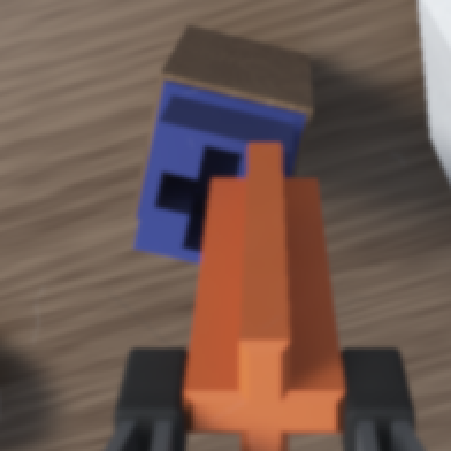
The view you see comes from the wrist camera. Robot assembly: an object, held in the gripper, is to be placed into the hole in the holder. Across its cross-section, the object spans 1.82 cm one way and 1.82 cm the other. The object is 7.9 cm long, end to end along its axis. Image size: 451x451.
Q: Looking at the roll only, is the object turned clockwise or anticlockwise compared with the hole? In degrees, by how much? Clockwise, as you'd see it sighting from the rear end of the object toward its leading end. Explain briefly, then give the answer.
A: Across its leading end, its midline runs from [218, 192] to [311, 192]
Matched to the hole, that would run from [219, 181] to [309, 202]
So it's rolled about 13° anticlockwise
=> Anticlockwise, 13 degrees

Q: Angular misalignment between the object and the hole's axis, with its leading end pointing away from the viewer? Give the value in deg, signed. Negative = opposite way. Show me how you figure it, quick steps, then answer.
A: Leading end at [264, 192]
50 mm back along its center line: [264, 311]
If it were straight, that would be at [255, 295]
The difference has a component of 15.2 px away from the viewer
At about 6.9 px/mm, that's 15.2 / 6.9 = 2.2 mm
Its rear end leans asin(2.2 / 50) = 3° that way, so its leading end points toward the viewer
=> -3

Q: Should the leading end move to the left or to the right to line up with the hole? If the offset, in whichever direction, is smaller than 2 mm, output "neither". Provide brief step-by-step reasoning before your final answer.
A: Leading end at [264, 192], hole at [211, 201]
Gap along the axis ≈ 2.9 mm
Pushed straight in, it lands at [265, 187]
Its miss has a component of 50.2 px to the right
Scale that way ≈ 5.66 px/mm
Offset = 50.2 / 5.66 = 8.9 mm
=> Left

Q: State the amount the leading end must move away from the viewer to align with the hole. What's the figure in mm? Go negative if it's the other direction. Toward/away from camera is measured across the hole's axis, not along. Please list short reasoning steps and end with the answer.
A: Leading end at [264, 192], hole at [211, 201]
Gap along the axis ≈ 2.9 mm
Pushed straight in, it lands at [265, 187]
Its miss has a component of 22.6 px toward the viewer
Scale that way ≈ 5.46 px/mm
Offset = 22.6 / 5.46 = 4.1 mm
=> 4.1

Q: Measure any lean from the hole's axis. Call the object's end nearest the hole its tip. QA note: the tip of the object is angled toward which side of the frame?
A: Left
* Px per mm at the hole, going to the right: 5.6
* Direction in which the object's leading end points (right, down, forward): [0.00, -0.44, 0.90]
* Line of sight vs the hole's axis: 17 degrees
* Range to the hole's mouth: 20.8 cm
